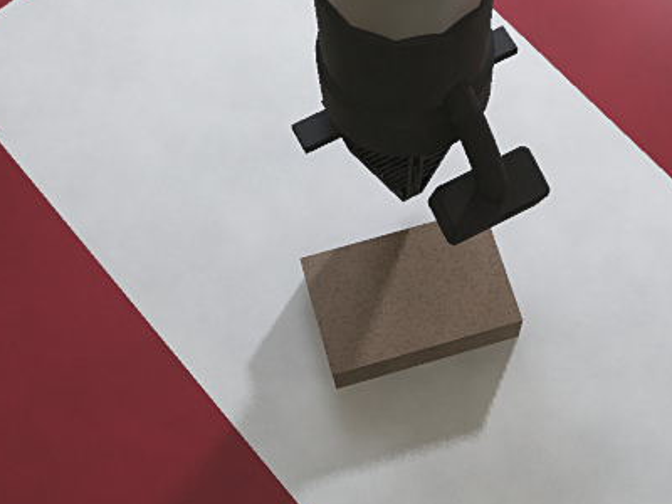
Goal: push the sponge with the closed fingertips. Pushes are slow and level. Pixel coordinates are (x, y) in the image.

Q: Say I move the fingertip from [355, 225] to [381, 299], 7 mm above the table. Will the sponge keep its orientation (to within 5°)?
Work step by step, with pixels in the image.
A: In the image, it goes mostly down.
The center of mass is at [410, 297]. Projected to the push's height, it's at [410, 302].
The push's line passes left of the center of mass.
Pushing down, left of the center of mass, turns it counterclockwise.
Answer: No
